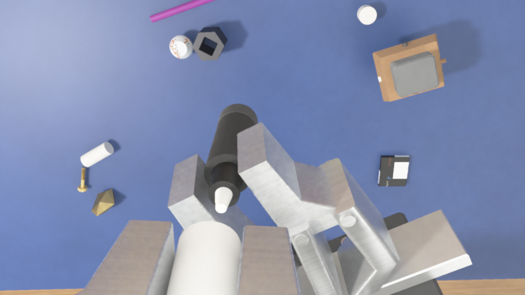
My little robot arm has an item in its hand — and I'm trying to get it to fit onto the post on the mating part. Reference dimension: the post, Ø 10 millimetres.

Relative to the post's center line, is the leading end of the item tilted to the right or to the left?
Left
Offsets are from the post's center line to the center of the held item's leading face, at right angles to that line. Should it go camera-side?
No.
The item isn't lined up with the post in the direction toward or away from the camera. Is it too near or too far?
Too near
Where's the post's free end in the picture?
(221,208)
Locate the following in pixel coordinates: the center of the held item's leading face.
(209,245)
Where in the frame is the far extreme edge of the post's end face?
(220,212)
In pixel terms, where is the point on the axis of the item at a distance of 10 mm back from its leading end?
(205,278)
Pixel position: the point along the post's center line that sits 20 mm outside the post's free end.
(210,258)
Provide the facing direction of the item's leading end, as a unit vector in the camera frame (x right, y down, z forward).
[-0.02, -0.46, 0.89]
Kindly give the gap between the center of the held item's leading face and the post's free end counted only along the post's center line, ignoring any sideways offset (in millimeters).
21.7 mm
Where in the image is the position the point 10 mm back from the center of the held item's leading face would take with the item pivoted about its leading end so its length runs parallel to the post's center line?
(203,278)
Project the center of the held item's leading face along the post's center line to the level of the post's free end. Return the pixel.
(221,192)
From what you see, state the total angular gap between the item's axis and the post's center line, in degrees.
3°
